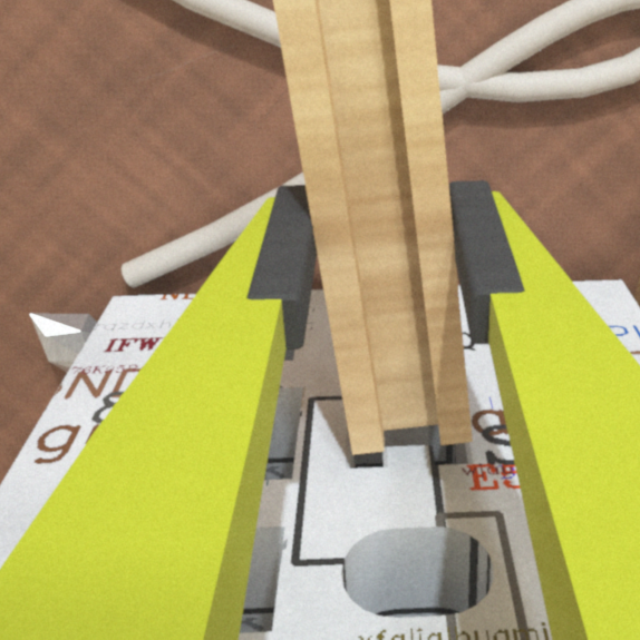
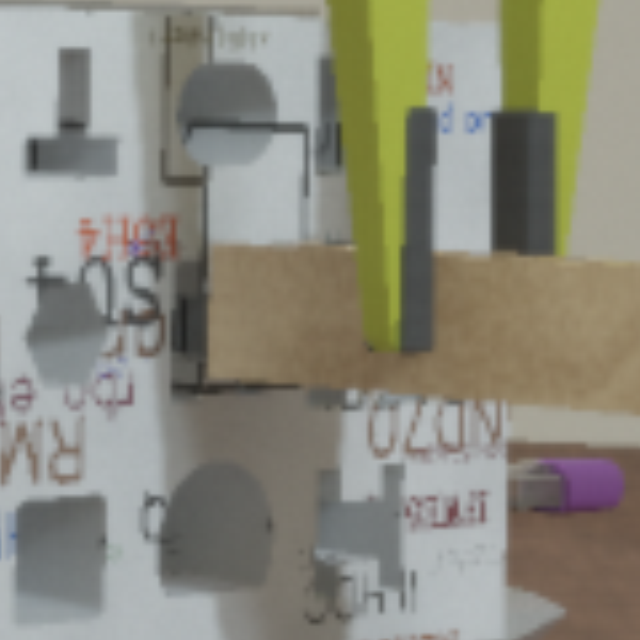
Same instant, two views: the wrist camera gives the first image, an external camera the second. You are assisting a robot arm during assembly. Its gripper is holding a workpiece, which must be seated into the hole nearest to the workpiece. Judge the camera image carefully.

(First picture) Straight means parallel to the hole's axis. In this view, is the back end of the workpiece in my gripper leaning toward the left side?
Yes
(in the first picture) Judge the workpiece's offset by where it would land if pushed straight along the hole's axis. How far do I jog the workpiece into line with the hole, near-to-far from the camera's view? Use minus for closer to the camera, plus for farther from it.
+3.6 mm
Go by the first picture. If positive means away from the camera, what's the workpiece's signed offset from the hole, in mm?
-3.6 mm
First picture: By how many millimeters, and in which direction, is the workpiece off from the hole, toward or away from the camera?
3.6 mm toward the camera
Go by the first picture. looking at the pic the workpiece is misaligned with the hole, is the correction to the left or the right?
to the left
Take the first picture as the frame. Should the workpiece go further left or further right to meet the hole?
left
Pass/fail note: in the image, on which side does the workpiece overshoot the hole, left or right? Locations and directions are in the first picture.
Right
